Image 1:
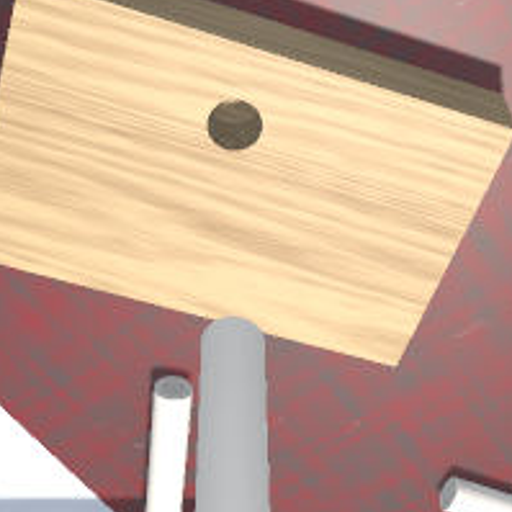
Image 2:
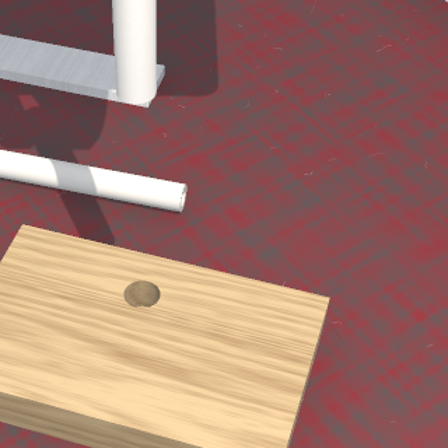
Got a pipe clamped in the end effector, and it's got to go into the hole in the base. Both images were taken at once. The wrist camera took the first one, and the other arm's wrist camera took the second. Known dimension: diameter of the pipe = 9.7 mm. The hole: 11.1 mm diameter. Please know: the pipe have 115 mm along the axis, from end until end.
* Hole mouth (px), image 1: (234, 125)
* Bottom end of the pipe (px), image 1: (232, 342)
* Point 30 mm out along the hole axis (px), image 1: (234, 201)
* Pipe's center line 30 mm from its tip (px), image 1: (232, 476)
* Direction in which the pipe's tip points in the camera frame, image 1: [-0.01, -0.65, 0.76]
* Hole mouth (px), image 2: (142, 294)
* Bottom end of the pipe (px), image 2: (136, 91)
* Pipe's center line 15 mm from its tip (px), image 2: (134, 35)
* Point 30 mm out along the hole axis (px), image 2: (140, 222)
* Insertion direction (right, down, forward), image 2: [0.00, 0.59, 0.81]
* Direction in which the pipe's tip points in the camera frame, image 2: [0.01, 0.59, 0.81]
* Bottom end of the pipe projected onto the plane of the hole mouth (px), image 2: (141, 293)
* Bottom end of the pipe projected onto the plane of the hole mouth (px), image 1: (233, 124)
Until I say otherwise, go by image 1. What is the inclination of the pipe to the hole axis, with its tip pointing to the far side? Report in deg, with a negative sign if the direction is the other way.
0.1
